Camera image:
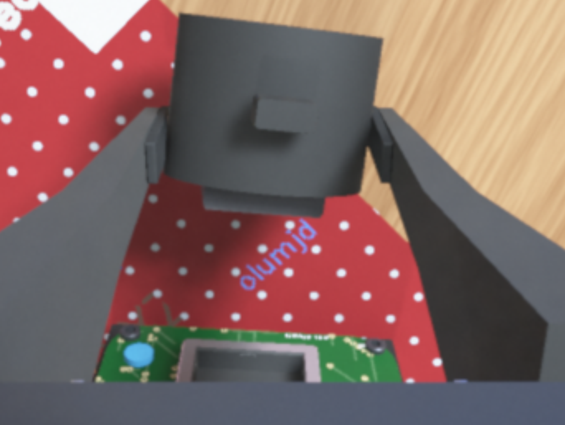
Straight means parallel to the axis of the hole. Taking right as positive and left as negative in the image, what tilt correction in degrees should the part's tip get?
3°

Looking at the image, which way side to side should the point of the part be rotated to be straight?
Right

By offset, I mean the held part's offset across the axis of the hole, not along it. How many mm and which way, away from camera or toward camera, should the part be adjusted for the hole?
1.8 mm away from the camera.

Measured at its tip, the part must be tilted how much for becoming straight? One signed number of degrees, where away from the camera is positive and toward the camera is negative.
+11°

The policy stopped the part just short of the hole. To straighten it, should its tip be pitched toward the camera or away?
Its tip should be pitched away from the camera.
